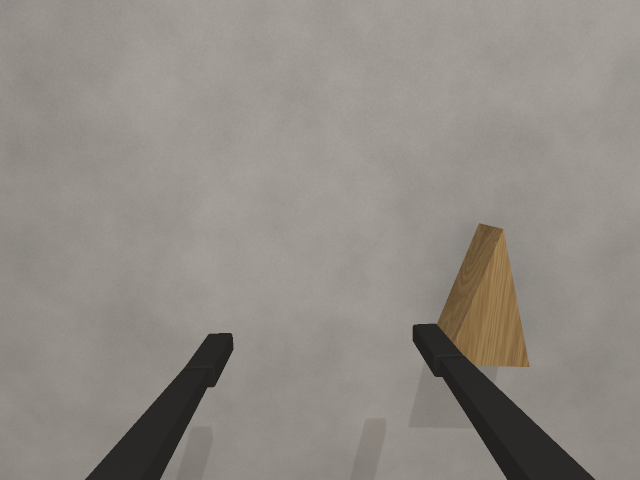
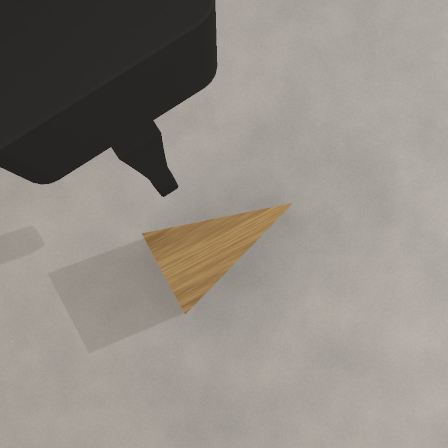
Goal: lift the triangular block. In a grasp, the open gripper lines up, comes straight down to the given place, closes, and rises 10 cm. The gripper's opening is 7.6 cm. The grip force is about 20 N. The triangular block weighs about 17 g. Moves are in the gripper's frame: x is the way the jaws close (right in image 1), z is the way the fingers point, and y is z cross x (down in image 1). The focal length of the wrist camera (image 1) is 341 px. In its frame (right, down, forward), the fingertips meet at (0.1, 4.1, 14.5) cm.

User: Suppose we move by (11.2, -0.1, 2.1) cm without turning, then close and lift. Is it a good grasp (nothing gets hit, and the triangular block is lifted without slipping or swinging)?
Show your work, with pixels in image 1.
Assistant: Open fingertips: (474, 309) and (630, 302)
Their height above the table: 0.9 cm
Way in: a finger hits the triangular block at (484, 311).
Answer: No

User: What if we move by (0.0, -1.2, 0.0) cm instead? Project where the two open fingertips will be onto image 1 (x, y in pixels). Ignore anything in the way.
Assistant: (231, 314) and (412, 306)

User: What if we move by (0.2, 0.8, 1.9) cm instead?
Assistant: (248, 338) and (405, 331)

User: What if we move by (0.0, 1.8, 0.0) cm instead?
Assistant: (237, 381) and (412, 373)
